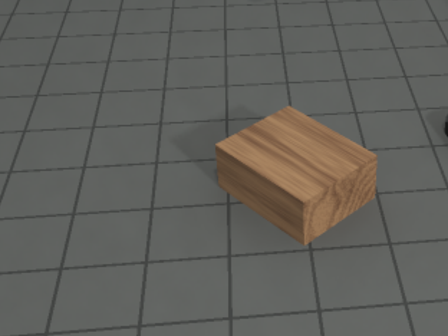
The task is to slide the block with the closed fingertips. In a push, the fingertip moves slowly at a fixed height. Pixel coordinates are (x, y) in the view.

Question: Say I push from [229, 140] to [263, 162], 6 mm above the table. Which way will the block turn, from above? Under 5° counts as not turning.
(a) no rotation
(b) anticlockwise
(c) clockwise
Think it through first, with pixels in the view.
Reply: In the view, it goes mostly right.
The center of mass is at [296, 171]. Projected to the push's height, it's at [296, 181].
The push's line passes through the center of mass.
Pushing right, through the center of mass, slides it with almost no turn.
Answer: a
